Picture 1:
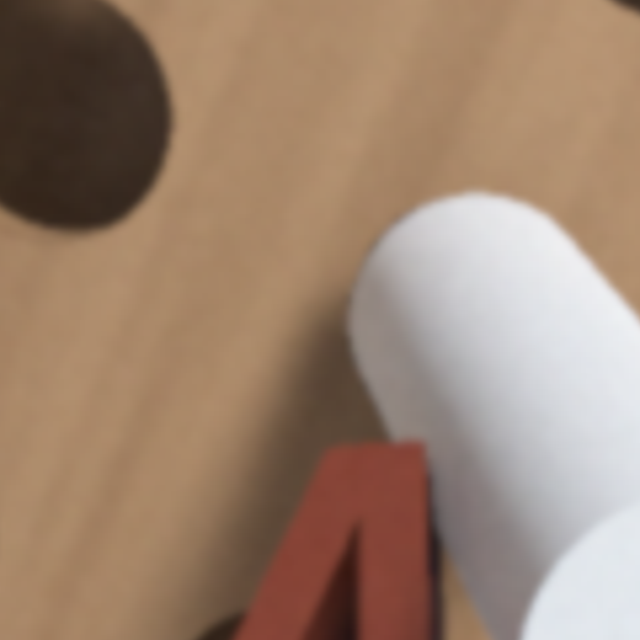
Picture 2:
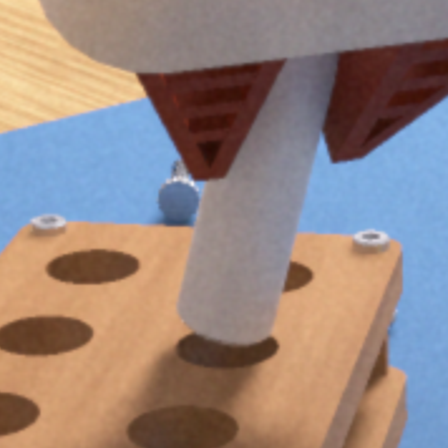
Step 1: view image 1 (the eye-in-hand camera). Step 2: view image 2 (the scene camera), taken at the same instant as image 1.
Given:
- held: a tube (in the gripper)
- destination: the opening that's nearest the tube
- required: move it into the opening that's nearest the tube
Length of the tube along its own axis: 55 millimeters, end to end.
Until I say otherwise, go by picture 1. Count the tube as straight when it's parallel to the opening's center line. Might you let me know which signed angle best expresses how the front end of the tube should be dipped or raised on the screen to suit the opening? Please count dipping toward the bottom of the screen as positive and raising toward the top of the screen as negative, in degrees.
+9°
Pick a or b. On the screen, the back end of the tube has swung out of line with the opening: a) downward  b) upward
a
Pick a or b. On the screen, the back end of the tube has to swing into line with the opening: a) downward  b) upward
b
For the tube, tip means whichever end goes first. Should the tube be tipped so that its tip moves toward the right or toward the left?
Its tip should move toward the right.
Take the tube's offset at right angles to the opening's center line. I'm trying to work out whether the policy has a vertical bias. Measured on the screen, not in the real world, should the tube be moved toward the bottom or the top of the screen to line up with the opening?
Bottom
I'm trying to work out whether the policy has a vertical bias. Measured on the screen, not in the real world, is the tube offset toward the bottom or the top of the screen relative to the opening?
Top
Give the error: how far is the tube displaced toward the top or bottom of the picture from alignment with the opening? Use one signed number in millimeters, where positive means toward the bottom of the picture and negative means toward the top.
-1.2 mm
